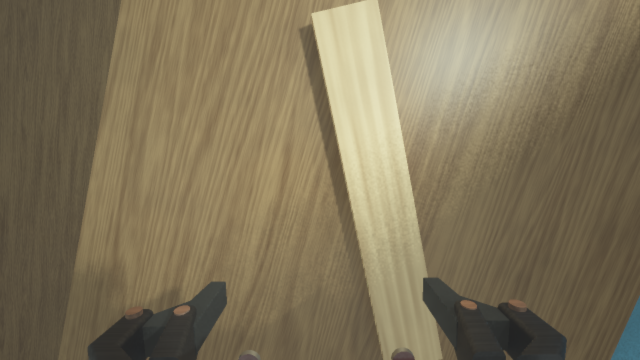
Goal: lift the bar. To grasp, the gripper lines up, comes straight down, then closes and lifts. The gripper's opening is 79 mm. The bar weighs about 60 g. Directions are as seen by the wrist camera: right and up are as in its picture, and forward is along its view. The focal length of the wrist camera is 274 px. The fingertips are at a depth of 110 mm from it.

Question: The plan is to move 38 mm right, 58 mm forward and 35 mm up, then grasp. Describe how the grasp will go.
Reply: It's held firmly, and lifts cleanly.

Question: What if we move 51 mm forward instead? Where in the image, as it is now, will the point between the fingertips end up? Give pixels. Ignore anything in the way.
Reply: [323, 256]

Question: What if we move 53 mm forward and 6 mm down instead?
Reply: [322, 264]

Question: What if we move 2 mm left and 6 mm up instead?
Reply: [320, 277]
